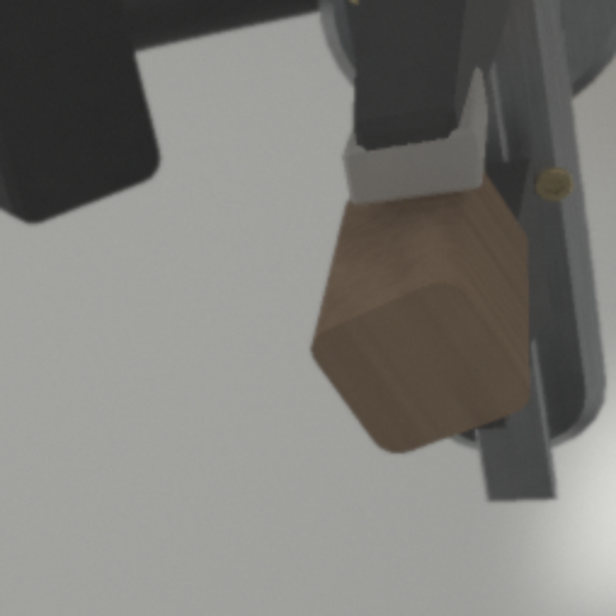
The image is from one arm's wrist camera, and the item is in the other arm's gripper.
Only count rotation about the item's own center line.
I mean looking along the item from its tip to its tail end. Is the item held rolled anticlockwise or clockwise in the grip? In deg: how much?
Anticlockwise, 21°
